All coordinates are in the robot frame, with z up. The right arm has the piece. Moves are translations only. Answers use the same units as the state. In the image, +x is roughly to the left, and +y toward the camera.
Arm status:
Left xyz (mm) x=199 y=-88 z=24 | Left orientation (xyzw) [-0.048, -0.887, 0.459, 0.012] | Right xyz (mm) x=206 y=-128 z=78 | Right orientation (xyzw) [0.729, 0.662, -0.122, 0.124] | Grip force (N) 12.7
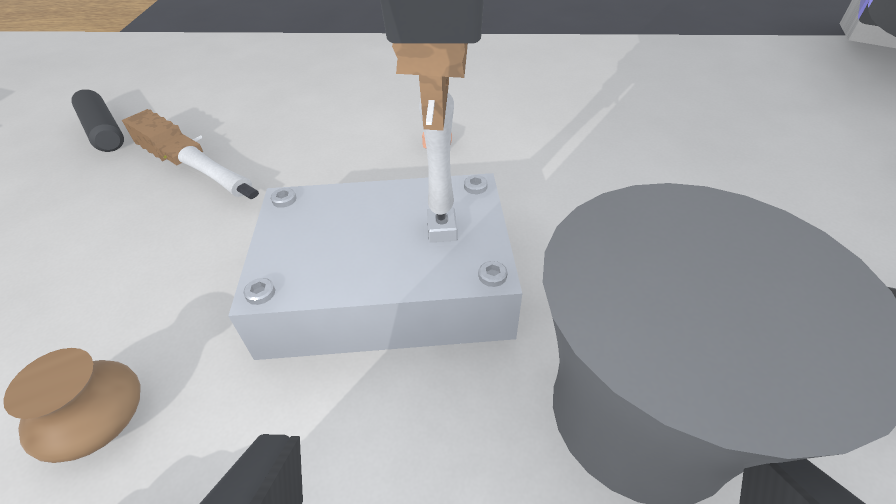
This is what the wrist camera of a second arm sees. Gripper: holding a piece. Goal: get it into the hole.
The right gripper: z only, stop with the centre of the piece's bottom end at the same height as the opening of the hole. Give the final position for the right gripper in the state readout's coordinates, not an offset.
x=206 y=-128 z=77
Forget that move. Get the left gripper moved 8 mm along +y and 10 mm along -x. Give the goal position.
x=189 y=-80 z=24
